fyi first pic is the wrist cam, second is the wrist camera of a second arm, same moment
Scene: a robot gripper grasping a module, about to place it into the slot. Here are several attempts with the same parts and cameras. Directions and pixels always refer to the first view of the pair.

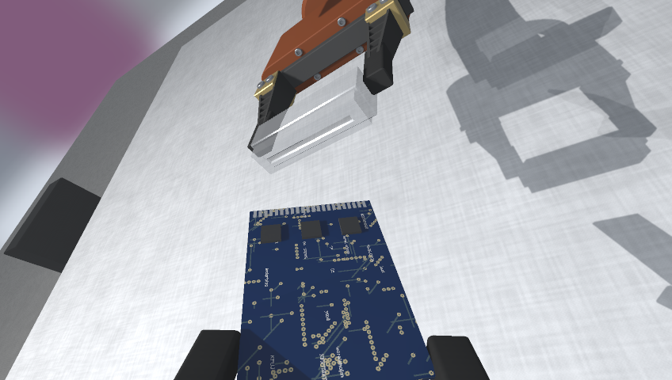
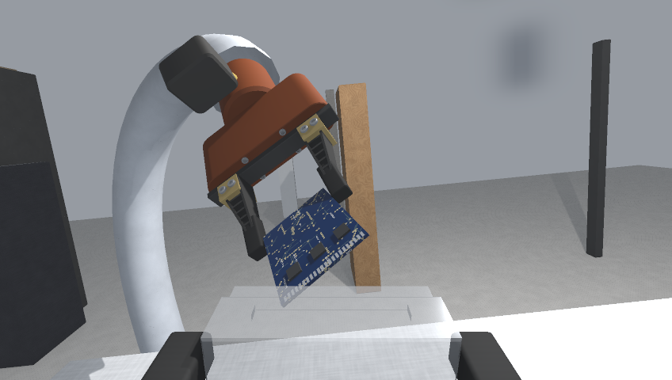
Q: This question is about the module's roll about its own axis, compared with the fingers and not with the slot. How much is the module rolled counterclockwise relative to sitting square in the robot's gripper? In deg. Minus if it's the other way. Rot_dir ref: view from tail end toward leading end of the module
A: 0

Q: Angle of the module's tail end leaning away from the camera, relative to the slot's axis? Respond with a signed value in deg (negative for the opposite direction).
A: -13

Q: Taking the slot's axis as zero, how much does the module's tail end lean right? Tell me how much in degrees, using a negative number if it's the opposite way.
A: 12

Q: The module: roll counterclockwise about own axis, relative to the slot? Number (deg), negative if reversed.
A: -36

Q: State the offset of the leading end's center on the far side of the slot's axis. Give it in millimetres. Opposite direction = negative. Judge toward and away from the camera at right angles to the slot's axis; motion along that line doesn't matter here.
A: 3.8
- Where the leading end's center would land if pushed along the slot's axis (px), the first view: (321, 151)
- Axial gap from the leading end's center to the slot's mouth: 33.6 mm

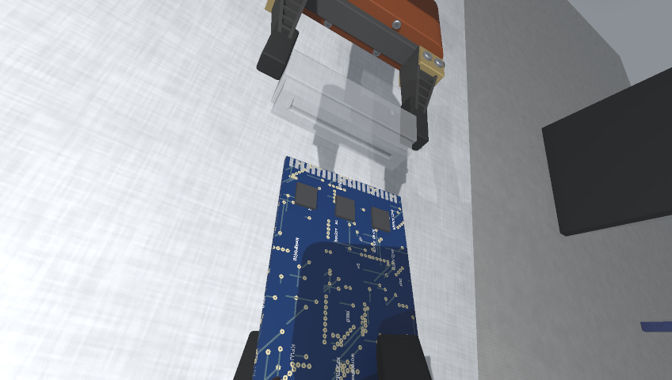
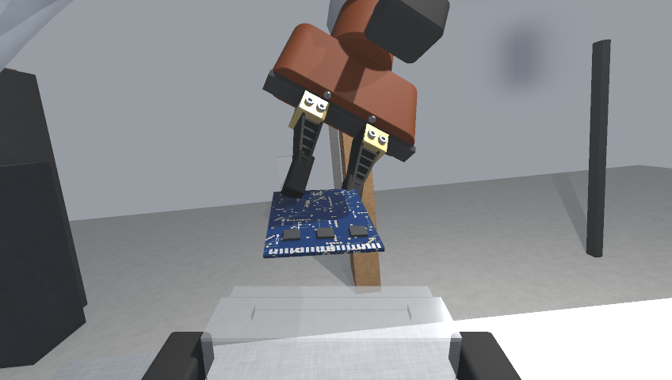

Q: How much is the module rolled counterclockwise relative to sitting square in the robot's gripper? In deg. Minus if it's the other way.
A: -28

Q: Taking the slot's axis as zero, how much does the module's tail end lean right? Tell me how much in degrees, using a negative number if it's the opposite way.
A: 7

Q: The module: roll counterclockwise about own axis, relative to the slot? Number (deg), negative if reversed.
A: 0

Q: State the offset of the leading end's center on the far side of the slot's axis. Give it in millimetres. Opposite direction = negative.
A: -3.1
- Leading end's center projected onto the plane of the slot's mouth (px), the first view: (353, 129)
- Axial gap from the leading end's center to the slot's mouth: 25.4 mm
